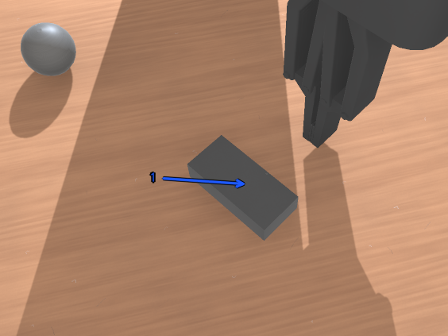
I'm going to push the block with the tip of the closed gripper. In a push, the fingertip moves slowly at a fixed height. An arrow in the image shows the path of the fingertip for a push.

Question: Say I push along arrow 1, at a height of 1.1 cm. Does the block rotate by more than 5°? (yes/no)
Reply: yes
